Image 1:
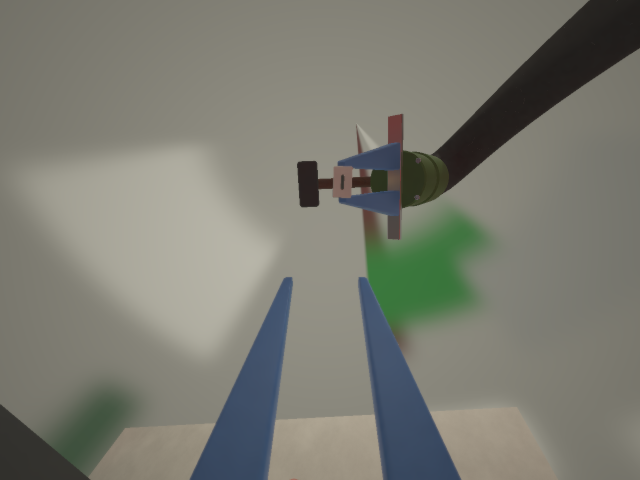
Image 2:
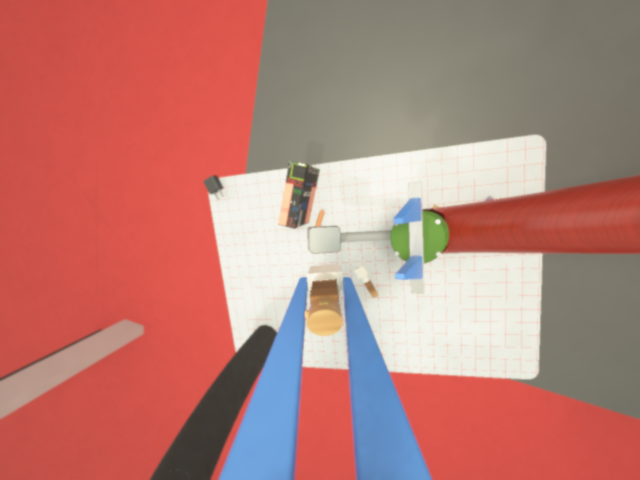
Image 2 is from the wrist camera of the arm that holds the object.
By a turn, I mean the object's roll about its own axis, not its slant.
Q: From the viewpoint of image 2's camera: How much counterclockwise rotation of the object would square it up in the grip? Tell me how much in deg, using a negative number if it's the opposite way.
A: -5
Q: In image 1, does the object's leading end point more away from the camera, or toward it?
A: toward
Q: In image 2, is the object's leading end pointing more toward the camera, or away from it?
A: away
